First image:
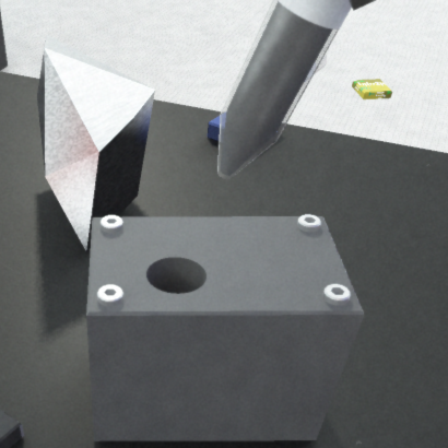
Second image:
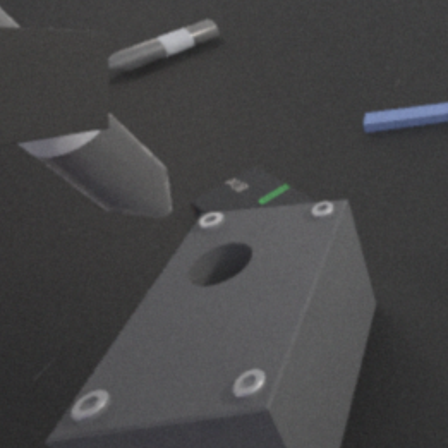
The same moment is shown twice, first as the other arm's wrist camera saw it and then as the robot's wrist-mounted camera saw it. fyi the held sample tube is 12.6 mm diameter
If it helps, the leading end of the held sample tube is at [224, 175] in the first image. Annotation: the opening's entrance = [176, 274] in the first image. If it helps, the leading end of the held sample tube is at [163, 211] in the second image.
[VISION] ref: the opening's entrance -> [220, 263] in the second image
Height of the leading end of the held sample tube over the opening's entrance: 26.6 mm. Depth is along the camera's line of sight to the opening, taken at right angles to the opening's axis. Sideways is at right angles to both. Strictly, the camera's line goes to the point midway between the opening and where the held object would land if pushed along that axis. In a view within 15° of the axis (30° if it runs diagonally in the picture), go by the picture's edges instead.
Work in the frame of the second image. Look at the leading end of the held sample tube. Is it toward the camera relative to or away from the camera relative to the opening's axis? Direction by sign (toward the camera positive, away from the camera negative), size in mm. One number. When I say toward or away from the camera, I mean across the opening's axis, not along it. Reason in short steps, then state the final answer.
The second image: bottom at [163, 211], opening at [220, 263]
The first image: bottom at [224, 175], opening at [176, 274]
Let g be the gap along the axis, d the offset away from the second image's camera, and s the offset to the right in the second image
s ≈ -5.9 mm
In the second image it looks 16.8 mm out along the axis: 0.78 g + 0.63 d + 0.01 s = 16.8
In the first image it looks 21.3 mm out along the axis: 0.8 g - 0.4 d + 0.44 s = 21.3
Solving: g = 26.7 mm, d = -6.3 mm
=> 6.3
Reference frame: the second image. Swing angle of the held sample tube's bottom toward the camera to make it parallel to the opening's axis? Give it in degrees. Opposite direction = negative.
14
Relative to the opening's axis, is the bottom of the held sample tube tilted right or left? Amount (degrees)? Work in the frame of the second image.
Right, 13°
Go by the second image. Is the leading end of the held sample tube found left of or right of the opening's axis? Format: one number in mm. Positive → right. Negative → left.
-5.9
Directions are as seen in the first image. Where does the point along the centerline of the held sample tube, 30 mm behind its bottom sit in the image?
[299, 26]
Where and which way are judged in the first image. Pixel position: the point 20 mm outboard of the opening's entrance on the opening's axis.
[182, 200]
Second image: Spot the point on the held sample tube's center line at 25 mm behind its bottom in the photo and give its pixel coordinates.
[93, 151]
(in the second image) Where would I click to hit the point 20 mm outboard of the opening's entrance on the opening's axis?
[196, 207]
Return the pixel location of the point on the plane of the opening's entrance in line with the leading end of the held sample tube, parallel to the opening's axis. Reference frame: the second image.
[201, 289]
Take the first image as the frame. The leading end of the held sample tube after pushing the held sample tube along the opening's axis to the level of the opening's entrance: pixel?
[210, 277]
